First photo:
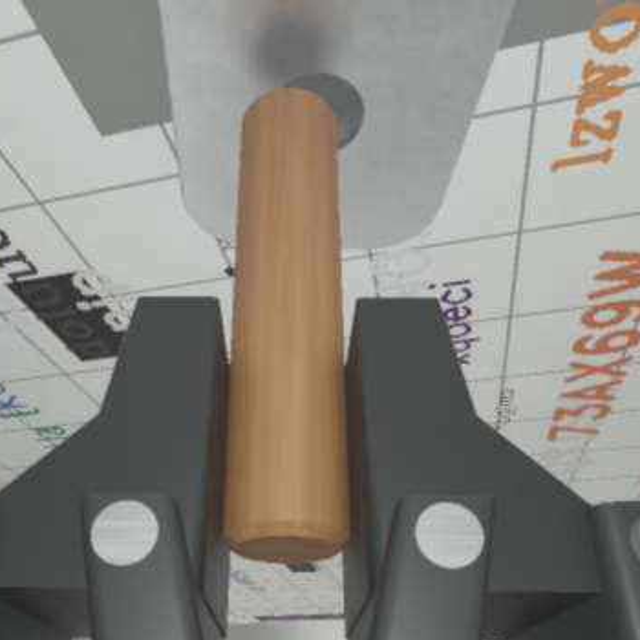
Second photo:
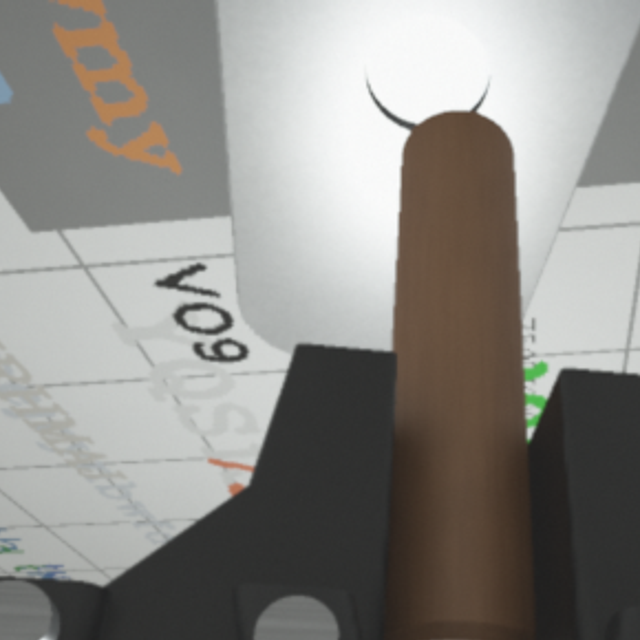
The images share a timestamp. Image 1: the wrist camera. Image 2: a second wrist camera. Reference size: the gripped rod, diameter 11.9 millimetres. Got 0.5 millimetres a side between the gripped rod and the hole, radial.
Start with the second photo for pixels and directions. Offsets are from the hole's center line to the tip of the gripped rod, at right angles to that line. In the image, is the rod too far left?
No
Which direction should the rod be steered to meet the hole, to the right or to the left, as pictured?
It should be steered to the left.
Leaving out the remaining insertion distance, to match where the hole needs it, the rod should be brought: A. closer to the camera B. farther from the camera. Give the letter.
A
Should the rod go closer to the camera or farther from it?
Closer
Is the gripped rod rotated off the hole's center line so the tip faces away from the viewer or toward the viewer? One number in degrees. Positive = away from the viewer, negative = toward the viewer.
0.0
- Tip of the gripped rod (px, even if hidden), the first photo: (288, 124)
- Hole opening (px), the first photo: (316, 117)
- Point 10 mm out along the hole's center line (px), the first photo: (317, 172)
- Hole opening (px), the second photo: (427, 78)
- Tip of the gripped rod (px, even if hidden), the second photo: (457, 154)
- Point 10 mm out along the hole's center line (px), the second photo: (426, 145)
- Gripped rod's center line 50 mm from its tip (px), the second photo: (457, 604)
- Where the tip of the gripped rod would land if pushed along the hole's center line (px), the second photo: (457, 116)
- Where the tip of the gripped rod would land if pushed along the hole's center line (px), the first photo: (289, 91)
